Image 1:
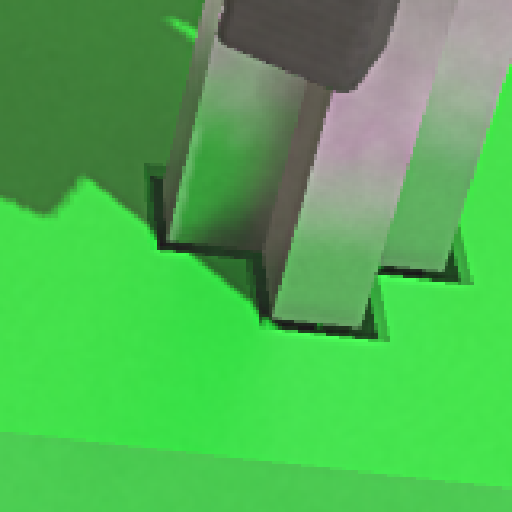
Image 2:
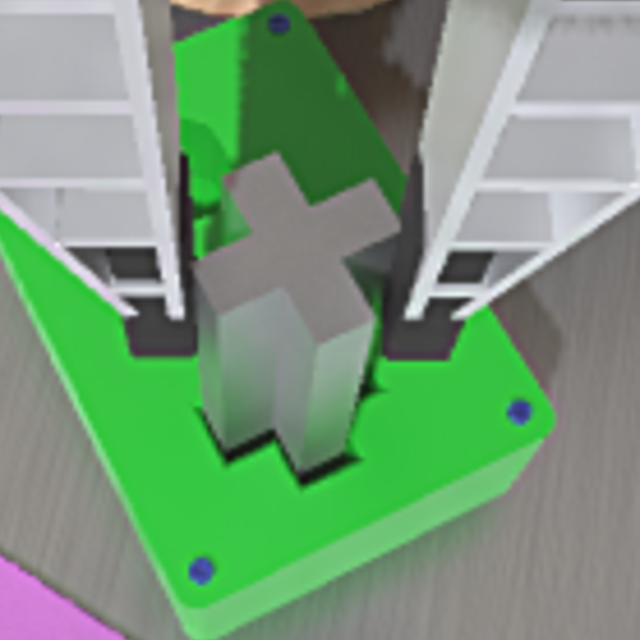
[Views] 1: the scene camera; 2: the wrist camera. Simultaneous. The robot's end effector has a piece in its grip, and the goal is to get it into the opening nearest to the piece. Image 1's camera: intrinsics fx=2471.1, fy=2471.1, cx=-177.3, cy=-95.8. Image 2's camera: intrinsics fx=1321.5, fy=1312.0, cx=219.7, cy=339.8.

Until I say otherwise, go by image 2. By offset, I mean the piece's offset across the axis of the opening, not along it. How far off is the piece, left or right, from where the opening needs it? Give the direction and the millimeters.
1.1 mm left

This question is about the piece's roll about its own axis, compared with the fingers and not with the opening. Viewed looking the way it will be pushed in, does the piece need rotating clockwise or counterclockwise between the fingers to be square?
clockwise
